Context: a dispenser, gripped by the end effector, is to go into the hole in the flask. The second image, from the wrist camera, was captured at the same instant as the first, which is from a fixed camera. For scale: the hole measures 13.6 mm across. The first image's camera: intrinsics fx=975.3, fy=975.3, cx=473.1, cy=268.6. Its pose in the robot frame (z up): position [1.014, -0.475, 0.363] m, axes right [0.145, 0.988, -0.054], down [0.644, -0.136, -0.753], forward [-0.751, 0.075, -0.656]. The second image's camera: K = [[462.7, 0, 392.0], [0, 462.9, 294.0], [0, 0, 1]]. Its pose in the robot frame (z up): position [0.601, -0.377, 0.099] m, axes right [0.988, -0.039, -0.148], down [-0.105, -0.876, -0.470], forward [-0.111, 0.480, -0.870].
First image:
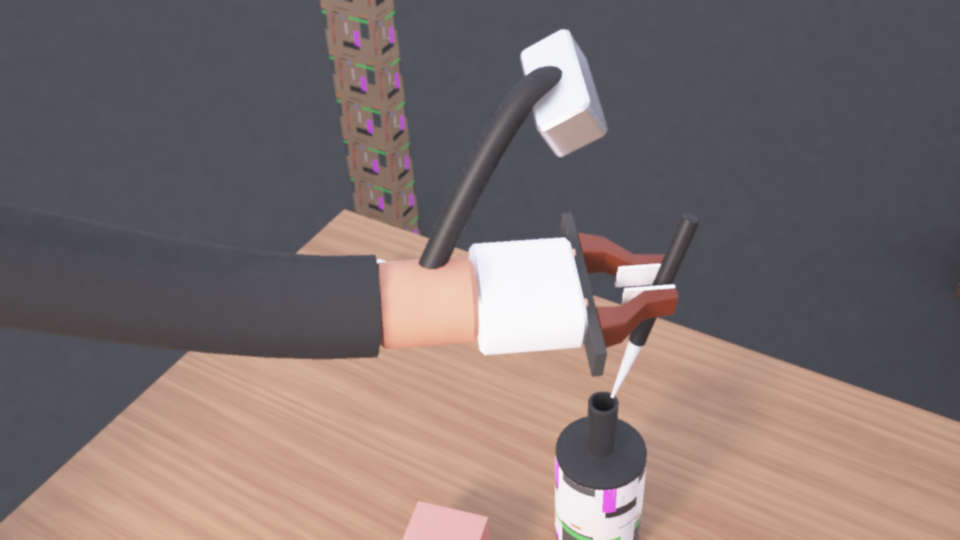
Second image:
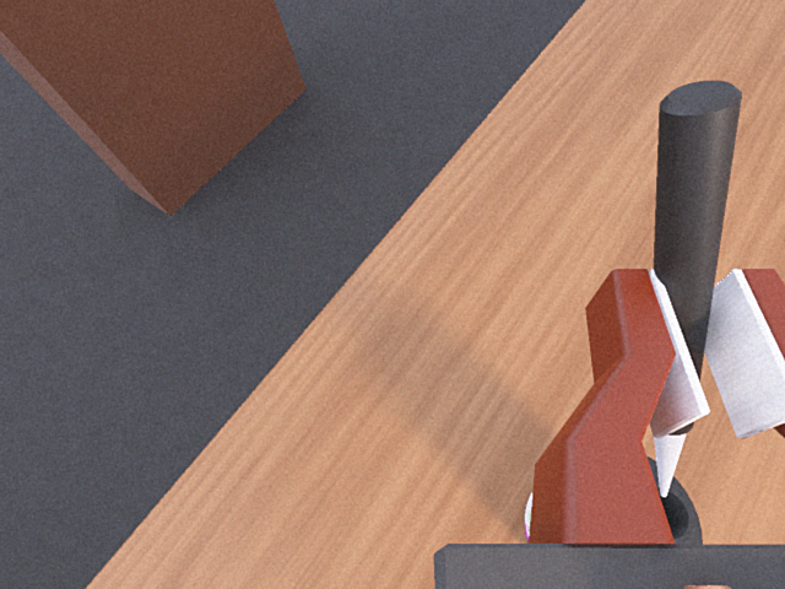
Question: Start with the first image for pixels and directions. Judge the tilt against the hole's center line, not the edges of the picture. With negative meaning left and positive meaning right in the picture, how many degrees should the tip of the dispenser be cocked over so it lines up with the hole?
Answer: 17°
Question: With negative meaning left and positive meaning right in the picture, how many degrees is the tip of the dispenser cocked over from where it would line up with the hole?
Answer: -17°
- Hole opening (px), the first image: (603, 402)
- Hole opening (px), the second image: (662, 513)
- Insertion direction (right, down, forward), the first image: [0.05, 0.75, 0.66]
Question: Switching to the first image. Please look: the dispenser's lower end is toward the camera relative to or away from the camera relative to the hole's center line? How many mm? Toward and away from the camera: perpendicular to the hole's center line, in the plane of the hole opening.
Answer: 1 mm away
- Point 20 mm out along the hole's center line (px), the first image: (604, 378)
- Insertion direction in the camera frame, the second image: [0.15, 0.47, 0.87]
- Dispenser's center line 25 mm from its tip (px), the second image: (667, 448)
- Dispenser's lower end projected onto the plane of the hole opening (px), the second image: (658, 495)
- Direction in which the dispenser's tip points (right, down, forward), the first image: [-0.28, 0.85, 0.45]
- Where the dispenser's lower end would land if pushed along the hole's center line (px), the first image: (612, 401)
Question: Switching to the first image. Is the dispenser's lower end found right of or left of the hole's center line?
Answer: Right
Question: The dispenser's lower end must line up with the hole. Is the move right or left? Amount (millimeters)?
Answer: 5 mm left
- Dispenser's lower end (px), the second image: (663, 494)
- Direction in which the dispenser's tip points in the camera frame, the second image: [0.31, 0.73, 0.61]
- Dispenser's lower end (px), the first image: (612, 396)
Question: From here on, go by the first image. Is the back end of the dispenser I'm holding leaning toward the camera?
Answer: No.
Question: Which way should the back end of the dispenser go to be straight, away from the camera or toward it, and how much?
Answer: Toward the camera, 16 degrees.
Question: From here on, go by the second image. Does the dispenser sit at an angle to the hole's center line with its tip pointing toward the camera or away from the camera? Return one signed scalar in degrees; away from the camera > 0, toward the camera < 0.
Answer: 7
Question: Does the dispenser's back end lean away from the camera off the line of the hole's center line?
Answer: No
